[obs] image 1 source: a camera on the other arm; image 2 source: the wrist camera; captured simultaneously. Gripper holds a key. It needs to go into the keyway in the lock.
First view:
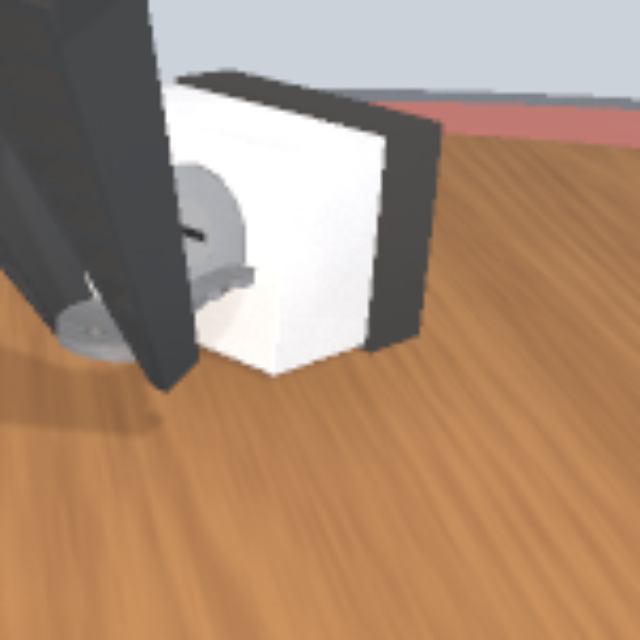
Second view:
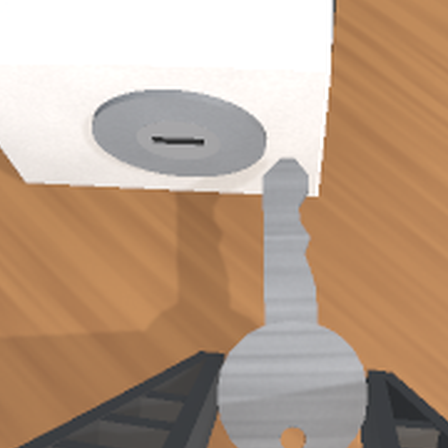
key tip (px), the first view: [250, 271]
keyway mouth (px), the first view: [190, 232]
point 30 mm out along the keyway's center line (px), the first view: [85, 258]
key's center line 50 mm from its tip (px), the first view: [82, 344]
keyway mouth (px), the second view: [178, 141]
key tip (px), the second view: [287, 160]
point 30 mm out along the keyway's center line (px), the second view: [158, 312]
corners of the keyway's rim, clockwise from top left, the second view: [151, 136], [203, 138], [204, 145], [153, 143]
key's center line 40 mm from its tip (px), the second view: [292, 396]
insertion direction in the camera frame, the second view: [0.07, -0.92, 0.38]
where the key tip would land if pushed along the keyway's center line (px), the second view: [287, 154]
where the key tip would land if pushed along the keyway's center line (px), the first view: [254, 270]

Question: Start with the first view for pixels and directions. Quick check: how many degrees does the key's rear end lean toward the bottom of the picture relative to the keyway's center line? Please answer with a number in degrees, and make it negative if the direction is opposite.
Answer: 5

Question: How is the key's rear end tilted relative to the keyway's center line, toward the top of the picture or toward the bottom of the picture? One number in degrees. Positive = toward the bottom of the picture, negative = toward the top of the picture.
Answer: 5

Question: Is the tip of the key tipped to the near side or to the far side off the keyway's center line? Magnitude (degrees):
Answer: far side, 2°

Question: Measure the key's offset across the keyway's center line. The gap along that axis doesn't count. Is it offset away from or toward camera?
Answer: Toward

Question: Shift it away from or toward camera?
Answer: Away

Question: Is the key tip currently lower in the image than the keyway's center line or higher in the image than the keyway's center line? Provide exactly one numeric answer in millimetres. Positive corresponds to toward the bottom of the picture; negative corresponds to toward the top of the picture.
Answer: 11.0

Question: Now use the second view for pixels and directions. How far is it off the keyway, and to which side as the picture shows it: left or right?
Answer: 18.8 mm to the right

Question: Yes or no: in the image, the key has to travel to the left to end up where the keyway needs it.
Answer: Yes
